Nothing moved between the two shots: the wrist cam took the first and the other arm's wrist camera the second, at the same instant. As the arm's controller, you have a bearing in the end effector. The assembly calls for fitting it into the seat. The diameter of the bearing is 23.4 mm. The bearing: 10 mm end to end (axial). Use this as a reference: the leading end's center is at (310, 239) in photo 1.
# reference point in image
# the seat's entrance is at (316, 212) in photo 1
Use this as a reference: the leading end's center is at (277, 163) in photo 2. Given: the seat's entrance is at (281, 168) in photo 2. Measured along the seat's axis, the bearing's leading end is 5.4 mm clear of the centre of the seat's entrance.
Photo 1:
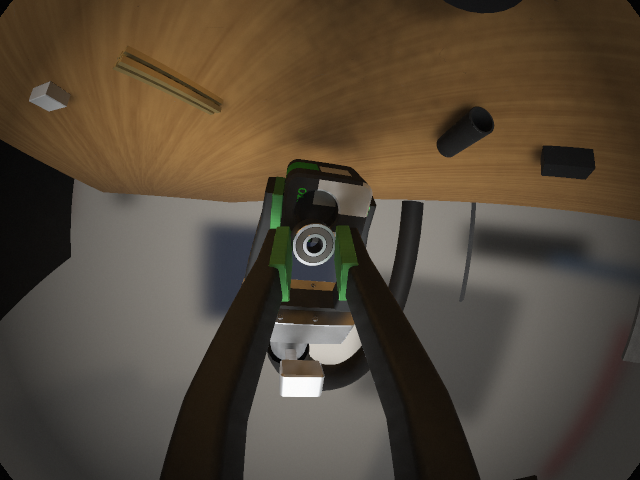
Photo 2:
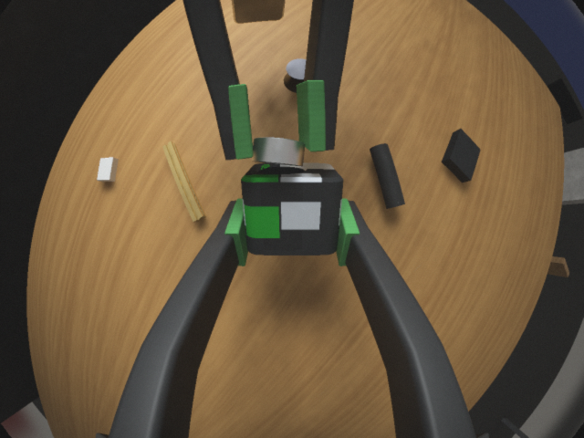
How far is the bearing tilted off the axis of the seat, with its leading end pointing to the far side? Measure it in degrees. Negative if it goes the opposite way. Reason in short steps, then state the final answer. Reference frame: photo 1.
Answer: Leading end at (310, 239)
10 mm back along its center line: (314, 245)
If it were straight, that would be at (312, 248)
The difference has a component of 2.7 px to the near side
At about 1.64 px/mm, that's 2.7 / 1.64 = 1.6 mm
Its rear end leans asin(1.6 / 10) = 9° that way, so its leading end points to the far side
So: +9
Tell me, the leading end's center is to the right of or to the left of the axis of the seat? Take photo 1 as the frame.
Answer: left
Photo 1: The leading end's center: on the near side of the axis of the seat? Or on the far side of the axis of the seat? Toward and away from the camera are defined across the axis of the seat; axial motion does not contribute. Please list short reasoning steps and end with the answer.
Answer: Photo 1: leading end at (310, 239), seat at (316, 212)
Photo 2: leading end at (277, 163), seat at (281, 168)
Let g be the gap along the axis, d the offset away from photo 1's camera, and s the offset to the right in photo 1
s ≈ -5.7 mm
In photo 1 it looks 13.9 mm out along the axis: 0.41 g + 0.91 d + 0.05 s = 13.9
In photo 2 it looks 2.5 mm out along the axis: 0.98 g - 0.19 d + 0.05 s = 2.5
Solving: g = 5.4 mm, d = 13.2 mm
So: far side
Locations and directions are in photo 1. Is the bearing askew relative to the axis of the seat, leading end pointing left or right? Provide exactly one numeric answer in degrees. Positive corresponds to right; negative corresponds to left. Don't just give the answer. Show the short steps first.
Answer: Leading end at (310, 239)
10 mm back along its center line: (314, 245)
If it were straight, that would be at (312, 248)
The difference has a component of 3.2 px right
At about 1.94 px/mm, that's 3.2 / 1.94 = 1.6 mm
Its rear end leans asin(1.6 / 10) = 9° that way, so its leading end points left
So: -9
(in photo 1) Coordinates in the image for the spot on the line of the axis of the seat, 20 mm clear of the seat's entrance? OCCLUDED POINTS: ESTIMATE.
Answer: (320, 228)
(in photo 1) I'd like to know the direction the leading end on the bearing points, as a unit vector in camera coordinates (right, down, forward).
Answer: [-0.24, -0.32, 0.92]
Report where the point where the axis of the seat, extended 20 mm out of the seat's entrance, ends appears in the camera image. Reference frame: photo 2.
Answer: (281, 130)
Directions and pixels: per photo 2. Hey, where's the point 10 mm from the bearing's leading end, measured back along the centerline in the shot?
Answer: (279, 141)
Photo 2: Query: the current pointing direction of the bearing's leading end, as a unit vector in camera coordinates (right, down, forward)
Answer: [-0.11, 0.97, 0.21]
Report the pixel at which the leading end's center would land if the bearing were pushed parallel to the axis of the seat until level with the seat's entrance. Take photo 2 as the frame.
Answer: (277, 175)
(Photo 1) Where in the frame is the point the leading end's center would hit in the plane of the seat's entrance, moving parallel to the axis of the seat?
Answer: (310, 234)
